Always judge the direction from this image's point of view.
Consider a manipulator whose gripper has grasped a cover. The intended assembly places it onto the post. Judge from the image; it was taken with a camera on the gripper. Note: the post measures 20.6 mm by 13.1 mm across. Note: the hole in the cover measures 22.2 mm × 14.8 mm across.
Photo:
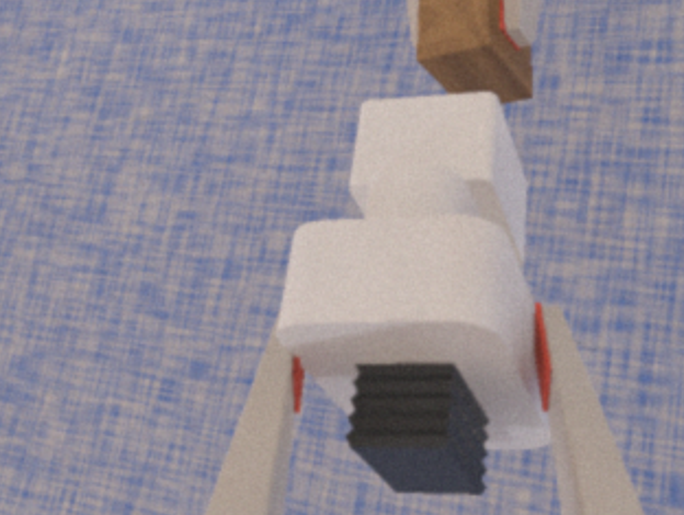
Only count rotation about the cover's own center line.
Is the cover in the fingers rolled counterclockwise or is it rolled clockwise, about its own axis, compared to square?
counterclockwise

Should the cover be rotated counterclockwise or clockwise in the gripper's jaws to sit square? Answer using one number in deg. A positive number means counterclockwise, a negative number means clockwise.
-15.4
